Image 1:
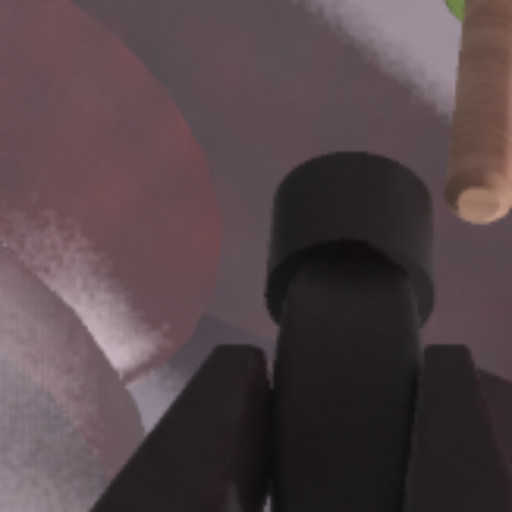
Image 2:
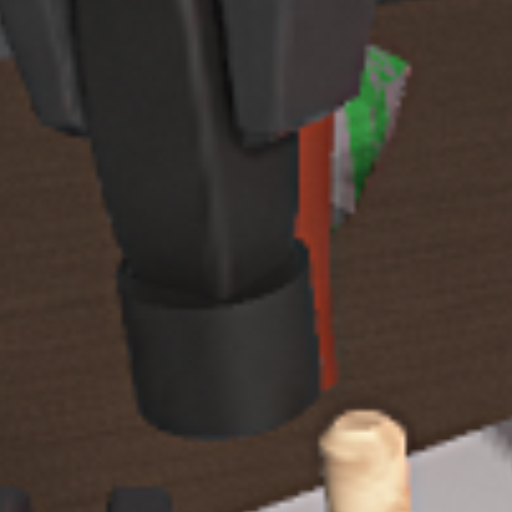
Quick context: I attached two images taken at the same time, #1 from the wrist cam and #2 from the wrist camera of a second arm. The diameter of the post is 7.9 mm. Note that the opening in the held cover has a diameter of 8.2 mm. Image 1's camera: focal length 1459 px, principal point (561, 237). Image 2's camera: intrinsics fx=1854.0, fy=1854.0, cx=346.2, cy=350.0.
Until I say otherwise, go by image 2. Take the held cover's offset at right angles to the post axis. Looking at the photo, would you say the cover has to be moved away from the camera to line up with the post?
No
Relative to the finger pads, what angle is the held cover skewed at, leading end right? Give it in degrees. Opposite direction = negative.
-4
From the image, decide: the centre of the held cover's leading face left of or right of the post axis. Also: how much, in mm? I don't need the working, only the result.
Left, 11.7 mm
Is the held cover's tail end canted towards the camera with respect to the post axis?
Yes
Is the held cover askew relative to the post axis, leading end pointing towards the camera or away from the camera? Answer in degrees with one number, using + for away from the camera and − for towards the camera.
+8
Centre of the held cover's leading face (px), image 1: (353, 208)
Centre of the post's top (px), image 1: (478, 204)
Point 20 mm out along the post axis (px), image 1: (469, 324)
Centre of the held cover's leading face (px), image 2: (229, 392)
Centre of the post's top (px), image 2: (359, 420)
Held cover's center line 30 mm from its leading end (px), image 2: (189, 95)
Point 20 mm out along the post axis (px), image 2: (337, 212)
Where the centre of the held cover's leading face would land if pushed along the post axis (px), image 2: (231, 405)
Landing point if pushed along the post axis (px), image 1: (355, 201)
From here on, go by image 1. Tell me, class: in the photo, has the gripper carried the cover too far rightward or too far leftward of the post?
It has carried it too far leftward.
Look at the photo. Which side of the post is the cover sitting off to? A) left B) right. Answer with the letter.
A
